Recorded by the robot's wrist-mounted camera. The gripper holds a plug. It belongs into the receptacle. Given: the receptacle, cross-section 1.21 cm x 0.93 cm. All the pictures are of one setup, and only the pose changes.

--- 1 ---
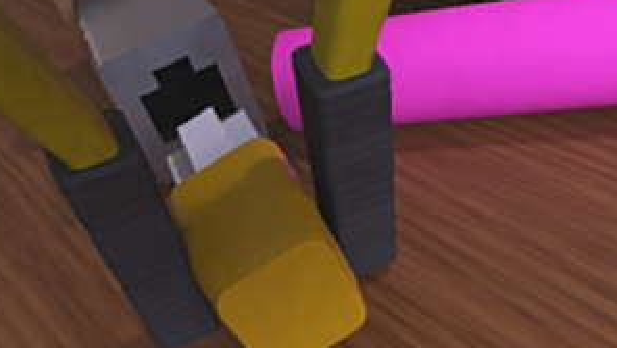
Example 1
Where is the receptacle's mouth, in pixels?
(189, 104)

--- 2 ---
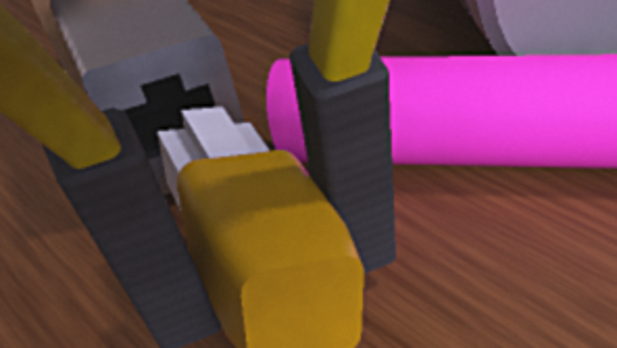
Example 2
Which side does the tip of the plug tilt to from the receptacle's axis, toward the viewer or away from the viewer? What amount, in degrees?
Toward, 2°
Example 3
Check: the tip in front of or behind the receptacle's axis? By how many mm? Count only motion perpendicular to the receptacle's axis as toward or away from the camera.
In front, 0.2 mm
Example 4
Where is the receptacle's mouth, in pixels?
(176, 122)

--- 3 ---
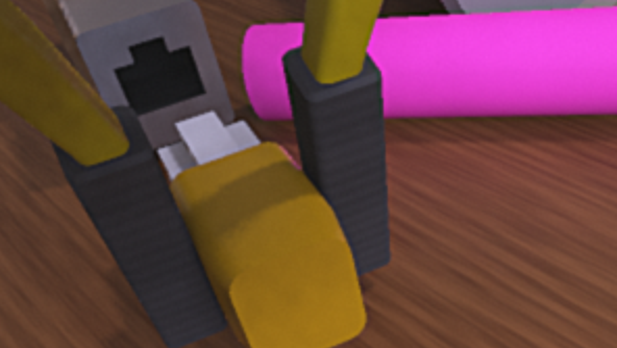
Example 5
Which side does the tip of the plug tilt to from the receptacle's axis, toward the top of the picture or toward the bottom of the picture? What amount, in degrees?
0°
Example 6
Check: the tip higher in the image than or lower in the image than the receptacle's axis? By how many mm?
0.0 mm
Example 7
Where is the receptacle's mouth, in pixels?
(161, 82)

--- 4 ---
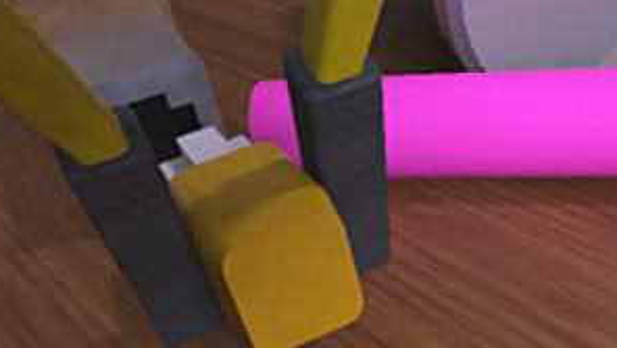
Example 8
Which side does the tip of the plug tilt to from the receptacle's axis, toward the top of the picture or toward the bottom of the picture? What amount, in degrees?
Down, 4°
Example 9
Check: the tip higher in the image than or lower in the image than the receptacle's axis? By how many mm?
0.0 mm
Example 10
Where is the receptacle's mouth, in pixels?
(162, 139)

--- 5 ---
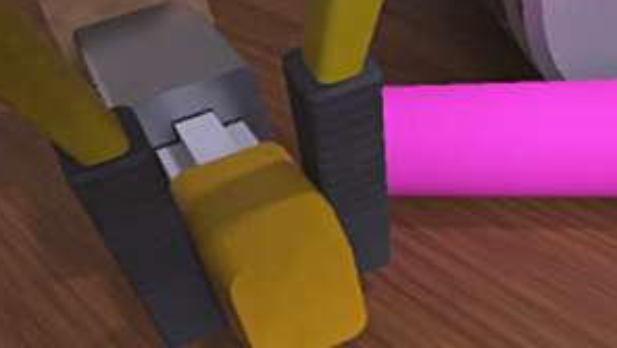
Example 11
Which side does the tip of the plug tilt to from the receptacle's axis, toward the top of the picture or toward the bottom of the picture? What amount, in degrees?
0°
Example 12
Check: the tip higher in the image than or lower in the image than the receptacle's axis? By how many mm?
Higher, 0.1 mm
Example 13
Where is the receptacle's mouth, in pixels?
(208, 159)

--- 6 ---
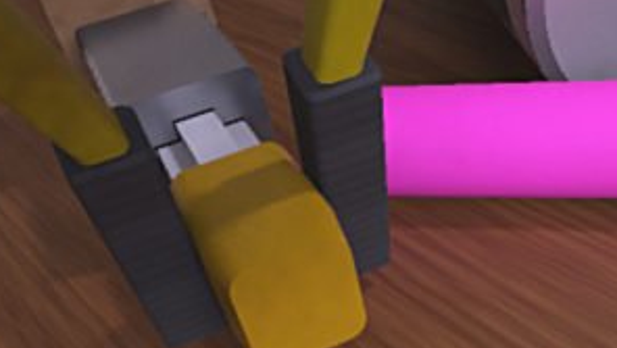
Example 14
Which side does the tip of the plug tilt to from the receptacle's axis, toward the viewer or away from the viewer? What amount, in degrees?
0°
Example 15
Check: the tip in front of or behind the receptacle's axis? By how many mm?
0.0 mm
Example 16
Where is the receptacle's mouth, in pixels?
(209, 158)

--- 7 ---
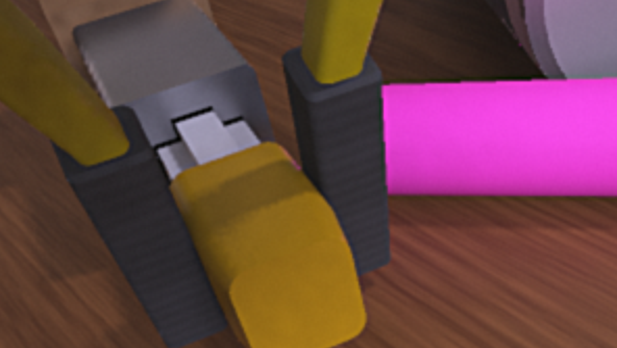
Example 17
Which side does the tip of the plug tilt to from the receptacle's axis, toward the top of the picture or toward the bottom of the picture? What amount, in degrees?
0°
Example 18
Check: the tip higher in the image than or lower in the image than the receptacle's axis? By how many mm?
Lower, 0.2 mm
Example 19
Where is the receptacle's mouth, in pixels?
(208, 157)
